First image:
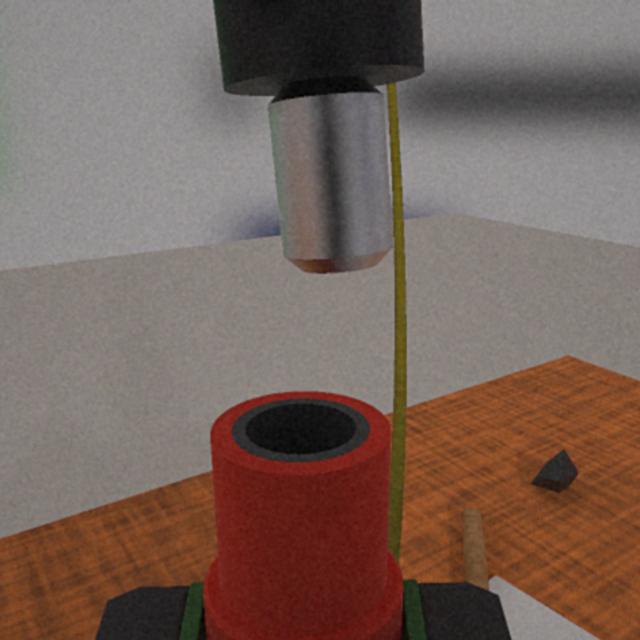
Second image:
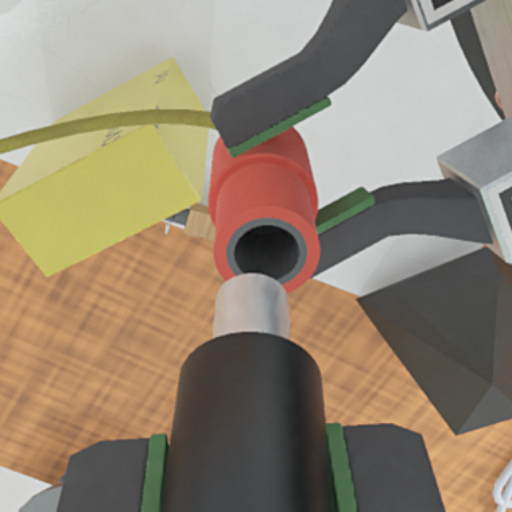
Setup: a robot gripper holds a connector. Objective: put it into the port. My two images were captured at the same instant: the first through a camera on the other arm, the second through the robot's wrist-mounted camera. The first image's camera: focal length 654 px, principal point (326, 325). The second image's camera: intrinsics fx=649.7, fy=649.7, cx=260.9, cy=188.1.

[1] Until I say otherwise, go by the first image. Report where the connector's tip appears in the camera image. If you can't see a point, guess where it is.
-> (339, 266)
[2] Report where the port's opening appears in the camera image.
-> (301, 427)
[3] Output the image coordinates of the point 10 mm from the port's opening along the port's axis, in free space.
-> (298, 315)
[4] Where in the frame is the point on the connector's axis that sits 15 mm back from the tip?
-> (322, 68)
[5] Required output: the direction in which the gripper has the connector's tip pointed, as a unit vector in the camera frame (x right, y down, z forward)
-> [0.09, 0.97, 0.24]
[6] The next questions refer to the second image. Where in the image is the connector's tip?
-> (252, 294)
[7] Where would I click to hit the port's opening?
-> (266, 253)
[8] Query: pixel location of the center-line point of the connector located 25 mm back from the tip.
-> (248, 479)
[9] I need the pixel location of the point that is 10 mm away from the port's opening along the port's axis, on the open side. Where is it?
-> (269, 293)
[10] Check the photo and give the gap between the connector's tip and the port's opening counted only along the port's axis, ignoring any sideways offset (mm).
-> 13.8 mm
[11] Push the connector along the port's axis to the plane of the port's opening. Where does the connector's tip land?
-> (250, 238)
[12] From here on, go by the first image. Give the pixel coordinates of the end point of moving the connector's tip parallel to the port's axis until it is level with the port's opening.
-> (339, 421)
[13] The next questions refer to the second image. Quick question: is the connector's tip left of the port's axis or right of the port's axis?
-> left
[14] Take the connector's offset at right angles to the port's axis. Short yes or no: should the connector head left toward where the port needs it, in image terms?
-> No
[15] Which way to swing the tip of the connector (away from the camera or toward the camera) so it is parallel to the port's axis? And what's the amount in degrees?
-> away, 6°
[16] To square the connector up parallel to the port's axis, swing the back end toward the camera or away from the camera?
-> toward
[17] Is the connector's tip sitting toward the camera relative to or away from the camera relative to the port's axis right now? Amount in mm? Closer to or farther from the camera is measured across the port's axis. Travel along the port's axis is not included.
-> toward, 2.7 mm
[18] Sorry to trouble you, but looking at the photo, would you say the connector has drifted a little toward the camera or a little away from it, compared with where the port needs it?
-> toward
